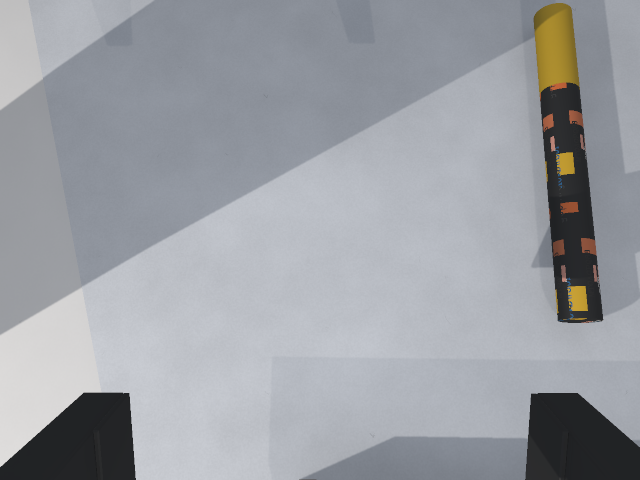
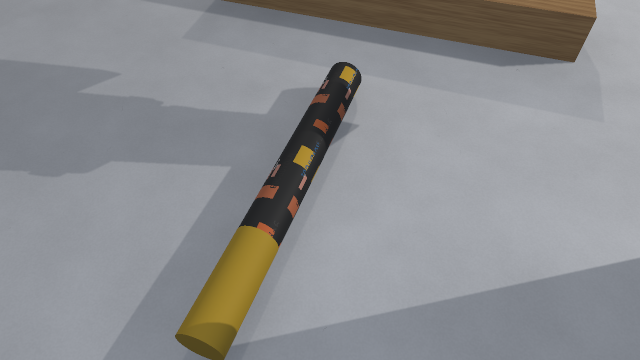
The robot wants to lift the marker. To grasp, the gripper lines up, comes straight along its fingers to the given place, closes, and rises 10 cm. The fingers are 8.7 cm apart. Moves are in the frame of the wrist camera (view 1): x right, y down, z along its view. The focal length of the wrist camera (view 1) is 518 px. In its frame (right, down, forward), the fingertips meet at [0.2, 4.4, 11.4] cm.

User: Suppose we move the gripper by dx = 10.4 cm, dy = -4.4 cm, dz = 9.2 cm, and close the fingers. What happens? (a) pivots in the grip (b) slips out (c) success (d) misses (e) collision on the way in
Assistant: c
